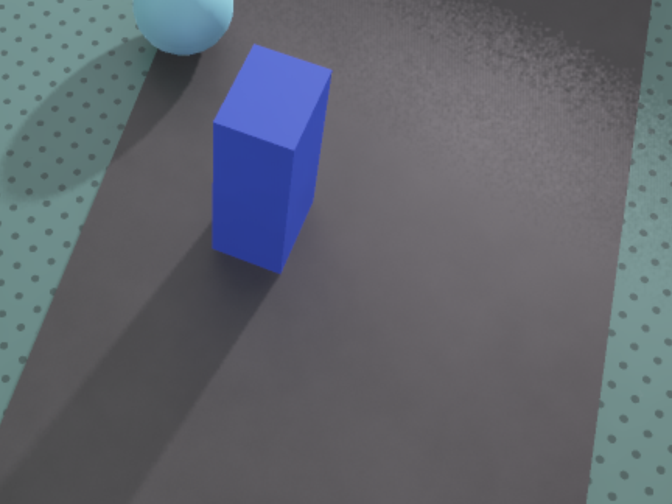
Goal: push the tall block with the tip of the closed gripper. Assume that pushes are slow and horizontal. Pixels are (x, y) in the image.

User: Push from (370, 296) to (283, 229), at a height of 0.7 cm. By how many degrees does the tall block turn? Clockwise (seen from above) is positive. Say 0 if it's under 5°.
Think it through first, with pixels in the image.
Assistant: In the image, it goes mostly left.
The center of mass is at (268, 165). Projected to the push's height, it's at (264, 215).
The push's line passes through the center of mass.
Pushing left, through the center of mass, slides it with almost no turn.
Answer: 0
